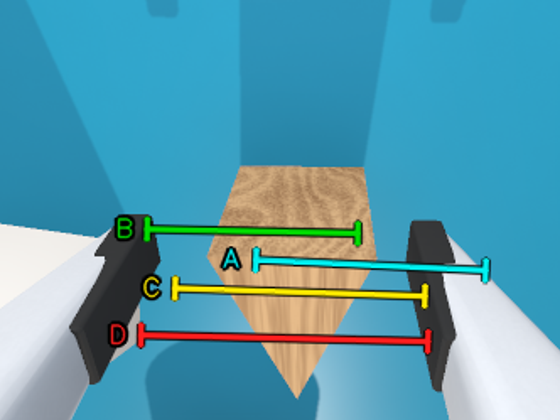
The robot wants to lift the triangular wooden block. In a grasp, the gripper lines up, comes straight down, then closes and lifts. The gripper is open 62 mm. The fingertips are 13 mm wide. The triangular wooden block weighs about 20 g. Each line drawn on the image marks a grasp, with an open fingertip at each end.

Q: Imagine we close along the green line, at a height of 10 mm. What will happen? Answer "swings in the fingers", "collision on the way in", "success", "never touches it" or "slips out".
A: success
